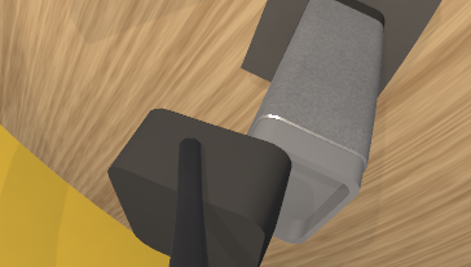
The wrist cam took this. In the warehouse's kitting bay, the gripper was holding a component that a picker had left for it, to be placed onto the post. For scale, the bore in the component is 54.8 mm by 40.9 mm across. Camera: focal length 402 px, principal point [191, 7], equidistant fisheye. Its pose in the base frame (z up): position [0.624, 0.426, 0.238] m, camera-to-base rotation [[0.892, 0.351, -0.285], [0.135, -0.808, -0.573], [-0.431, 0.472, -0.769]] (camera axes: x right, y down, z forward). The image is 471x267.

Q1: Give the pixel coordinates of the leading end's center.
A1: [217, 179]
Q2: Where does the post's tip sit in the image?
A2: [279, 200]
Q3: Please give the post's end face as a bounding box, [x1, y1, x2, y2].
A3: [211, 134, 366, 247]
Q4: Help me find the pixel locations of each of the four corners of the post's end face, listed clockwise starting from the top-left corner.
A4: [253, 134], [366, 186], [298, 247], [211, 207]
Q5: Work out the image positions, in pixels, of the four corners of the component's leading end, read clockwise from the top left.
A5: [144, 100], [296, 148], [273, 235], [165, 196]
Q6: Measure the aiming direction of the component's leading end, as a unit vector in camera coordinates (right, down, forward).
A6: [0.43, -0.54, 0.72]
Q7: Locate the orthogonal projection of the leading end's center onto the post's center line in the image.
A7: [271, 219]
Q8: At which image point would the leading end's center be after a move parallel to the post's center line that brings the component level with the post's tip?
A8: [227, 160]
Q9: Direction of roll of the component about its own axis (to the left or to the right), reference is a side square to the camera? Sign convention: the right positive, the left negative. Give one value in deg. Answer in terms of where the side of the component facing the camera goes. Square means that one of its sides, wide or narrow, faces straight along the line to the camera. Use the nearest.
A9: -13
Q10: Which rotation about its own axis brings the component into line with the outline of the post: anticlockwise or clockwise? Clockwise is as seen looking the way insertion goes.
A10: clockwise
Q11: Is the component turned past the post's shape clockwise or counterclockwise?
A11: counterclockwise
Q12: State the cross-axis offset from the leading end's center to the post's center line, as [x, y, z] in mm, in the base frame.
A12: [23.0, -10.3, 0.0]
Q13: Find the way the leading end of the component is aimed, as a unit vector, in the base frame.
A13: [-0.01, 0.08, -1.00]
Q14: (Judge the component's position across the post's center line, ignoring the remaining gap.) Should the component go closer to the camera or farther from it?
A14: Farther
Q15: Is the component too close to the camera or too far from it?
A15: Too close
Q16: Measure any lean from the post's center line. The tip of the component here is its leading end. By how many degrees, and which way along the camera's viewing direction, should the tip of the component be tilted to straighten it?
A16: 5° away from the camera
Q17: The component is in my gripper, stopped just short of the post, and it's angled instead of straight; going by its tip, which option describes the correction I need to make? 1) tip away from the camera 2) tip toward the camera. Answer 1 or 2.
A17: 1
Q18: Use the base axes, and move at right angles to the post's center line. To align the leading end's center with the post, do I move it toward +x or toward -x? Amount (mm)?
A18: +x, 23.0 mm
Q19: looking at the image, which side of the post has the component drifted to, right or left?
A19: left
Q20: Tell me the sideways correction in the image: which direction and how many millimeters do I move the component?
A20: Right, 22.7 mm
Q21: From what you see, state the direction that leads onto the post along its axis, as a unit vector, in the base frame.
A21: [0.00, 0.00, -1.00]
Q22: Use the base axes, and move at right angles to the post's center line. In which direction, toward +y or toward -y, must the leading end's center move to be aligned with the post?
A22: -y
